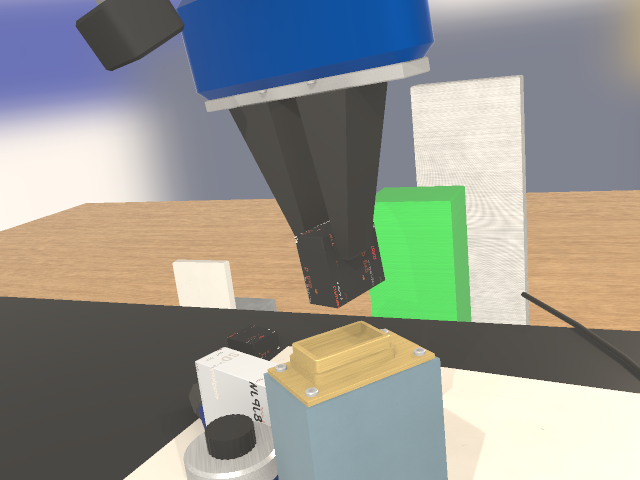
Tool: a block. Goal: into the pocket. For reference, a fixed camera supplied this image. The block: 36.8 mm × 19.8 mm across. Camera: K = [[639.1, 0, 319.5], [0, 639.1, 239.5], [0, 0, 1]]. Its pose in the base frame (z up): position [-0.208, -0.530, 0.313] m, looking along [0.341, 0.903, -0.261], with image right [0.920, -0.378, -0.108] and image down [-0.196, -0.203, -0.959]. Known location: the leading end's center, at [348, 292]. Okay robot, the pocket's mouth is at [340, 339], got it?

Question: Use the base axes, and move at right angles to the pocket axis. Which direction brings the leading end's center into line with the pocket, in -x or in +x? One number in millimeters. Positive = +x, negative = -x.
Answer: -7.1

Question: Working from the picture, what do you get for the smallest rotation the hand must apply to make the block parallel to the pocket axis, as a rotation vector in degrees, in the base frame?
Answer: [2, 6, 0]

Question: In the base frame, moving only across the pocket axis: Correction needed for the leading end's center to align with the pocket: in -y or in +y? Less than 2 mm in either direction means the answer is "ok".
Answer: ok

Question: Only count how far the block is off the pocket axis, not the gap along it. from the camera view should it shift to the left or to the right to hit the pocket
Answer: to the left

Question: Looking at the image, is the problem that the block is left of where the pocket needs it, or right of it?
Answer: It's right of it.

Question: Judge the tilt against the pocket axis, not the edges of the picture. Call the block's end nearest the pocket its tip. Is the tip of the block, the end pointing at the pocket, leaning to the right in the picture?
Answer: Yes

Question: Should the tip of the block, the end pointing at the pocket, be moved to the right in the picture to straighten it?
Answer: No

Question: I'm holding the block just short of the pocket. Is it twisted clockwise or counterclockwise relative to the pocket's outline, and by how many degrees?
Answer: Counterclockwise, 15.6 degrees.

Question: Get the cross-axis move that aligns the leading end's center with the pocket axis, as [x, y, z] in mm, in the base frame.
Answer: [-7.1, 0.0, 0.0]

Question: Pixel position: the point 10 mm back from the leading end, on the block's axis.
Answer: [344, 274]

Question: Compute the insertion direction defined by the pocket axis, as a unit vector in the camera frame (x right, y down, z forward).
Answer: [0.11, 0.96, 0.26]

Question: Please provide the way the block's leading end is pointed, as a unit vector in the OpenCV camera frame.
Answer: [0.21, 0.94, 0.26]

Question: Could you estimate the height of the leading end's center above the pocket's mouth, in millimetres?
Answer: 24.4 mm

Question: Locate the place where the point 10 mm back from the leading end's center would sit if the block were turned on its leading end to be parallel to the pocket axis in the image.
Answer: [346, 273]

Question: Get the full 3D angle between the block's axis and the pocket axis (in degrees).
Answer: 6.0°
